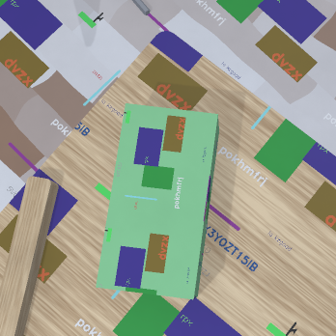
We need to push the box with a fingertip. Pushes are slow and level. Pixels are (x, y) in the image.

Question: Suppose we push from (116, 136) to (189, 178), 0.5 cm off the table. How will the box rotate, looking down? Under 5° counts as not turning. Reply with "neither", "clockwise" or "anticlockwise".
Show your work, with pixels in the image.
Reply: In the image, it goes mostly right.
The center of mass is at (162, 202). Projected to the push's height, it's at (165, 205).
The push's line passes above the center of mass.
Pushing right, above the center of mass, turns it clockwise.
Answer: clockwise
